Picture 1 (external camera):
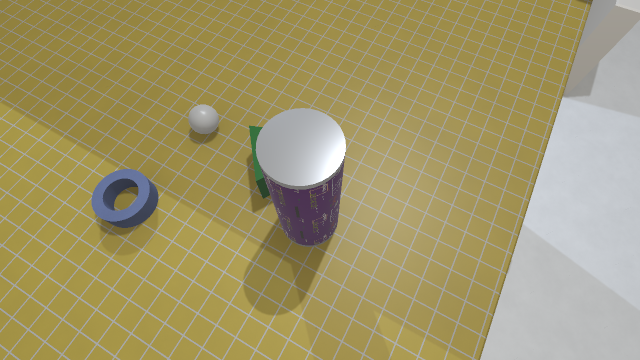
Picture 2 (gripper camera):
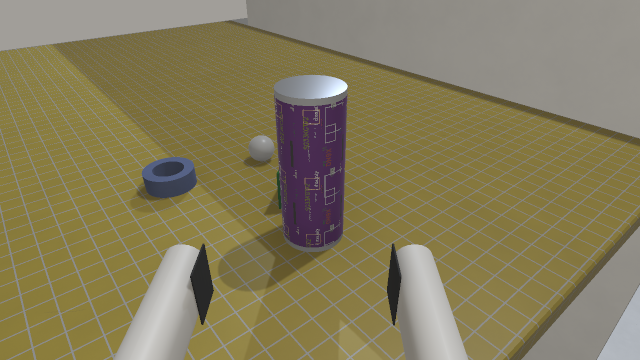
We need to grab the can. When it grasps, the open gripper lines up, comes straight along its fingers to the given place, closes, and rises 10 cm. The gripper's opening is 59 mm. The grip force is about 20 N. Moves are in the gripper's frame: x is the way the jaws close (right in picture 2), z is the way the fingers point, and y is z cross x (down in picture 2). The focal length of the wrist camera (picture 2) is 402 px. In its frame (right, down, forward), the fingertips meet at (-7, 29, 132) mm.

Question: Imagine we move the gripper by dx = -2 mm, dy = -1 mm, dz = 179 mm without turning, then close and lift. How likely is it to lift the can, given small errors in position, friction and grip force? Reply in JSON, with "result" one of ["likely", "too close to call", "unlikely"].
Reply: {"result": "likely"}

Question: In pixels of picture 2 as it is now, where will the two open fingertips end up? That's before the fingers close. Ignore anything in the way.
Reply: (266, 87) and (350, 86)

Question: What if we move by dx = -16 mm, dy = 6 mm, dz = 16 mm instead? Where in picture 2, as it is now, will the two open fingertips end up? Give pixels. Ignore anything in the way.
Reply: (180, 249) and (339, 249)

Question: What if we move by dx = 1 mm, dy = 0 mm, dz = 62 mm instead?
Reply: (244, 172) and (373, 171)

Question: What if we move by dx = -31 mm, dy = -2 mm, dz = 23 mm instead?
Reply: (139, 218) and (296, 218)

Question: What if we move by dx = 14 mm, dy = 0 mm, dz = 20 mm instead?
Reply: (259, 228) and (418, 228)
